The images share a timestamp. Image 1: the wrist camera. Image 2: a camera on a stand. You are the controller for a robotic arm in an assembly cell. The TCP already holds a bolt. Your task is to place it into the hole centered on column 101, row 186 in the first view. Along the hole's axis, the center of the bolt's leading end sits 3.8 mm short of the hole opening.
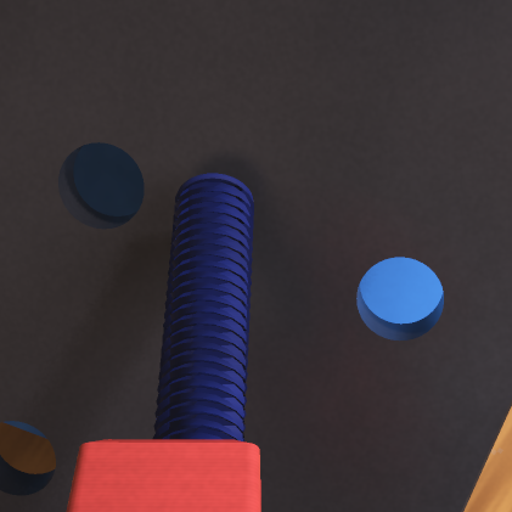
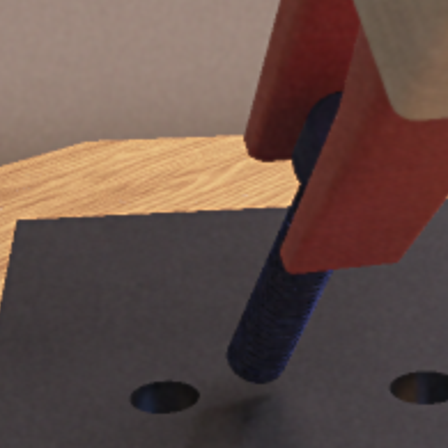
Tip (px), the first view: [215, 199]
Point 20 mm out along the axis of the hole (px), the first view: [57, 222]
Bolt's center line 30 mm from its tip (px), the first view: [202, 394]
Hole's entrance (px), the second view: [164, 397]
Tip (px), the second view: [255, 359]
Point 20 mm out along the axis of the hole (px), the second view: [158, 285]
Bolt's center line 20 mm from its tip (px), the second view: [287, 290]
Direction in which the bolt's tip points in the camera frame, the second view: [-0.10, 0.46, 0.88]
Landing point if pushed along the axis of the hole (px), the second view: [256, 380]
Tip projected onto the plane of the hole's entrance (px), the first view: [219, 192]

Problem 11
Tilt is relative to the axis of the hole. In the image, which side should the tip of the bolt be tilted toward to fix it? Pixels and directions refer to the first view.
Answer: Right

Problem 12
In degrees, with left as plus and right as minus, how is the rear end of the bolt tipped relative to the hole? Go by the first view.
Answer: -4°

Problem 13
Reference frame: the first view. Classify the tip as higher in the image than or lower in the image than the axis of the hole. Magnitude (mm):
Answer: Lower, 1 mm

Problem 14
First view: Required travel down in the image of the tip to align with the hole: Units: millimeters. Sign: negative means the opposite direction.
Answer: -1

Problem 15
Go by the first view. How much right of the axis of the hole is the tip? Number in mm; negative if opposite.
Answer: 15

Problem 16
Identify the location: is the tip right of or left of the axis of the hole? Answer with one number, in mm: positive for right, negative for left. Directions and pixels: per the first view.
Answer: 15

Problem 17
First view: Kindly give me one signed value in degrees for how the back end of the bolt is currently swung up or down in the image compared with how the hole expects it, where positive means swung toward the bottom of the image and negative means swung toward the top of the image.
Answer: +33°
